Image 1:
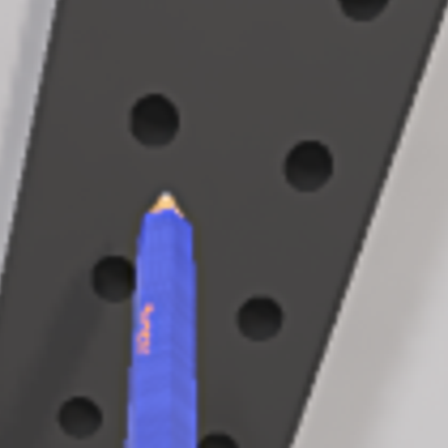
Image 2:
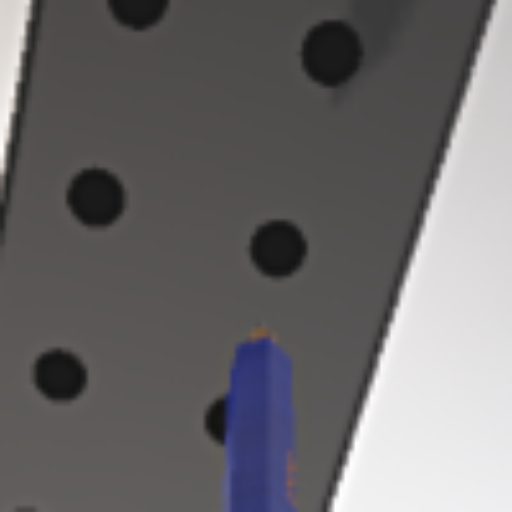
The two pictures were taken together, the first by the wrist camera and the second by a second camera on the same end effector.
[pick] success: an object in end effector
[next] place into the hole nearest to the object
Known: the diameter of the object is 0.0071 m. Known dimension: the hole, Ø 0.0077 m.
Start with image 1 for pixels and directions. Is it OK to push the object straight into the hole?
Not yet. Swing the object's back end 3 deg up in the image, pivoting on its leading end. Move the object 2 mm left and 1 mm up in the image. Then slide it straight in.
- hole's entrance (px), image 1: (154, 121)
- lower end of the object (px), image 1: (166, 195)
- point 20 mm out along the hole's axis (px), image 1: (152, 158)
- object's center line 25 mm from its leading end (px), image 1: (164, 266)
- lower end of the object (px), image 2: (261, 326)
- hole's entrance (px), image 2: (278, 249)
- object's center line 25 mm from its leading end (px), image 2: (260, 400)
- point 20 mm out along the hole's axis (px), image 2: (278, 301)
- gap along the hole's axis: 33 mm
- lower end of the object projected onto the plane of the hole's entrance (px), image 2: (263, 238)
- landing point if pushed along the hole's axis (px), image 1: (167, 131)
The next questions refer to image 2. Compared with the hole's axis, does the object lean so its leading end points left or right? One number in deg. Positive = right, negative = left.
0
